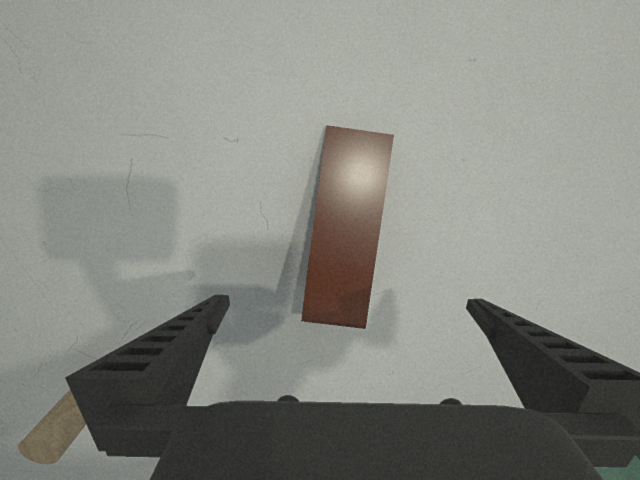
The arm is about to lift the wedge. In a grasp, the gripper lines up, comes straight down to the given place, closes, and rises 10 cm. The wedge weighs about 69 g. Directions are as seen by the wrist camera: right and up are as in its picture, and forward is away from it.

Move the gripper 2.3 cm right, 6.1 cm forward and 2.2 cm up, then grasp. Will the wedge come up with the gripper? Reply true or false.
true
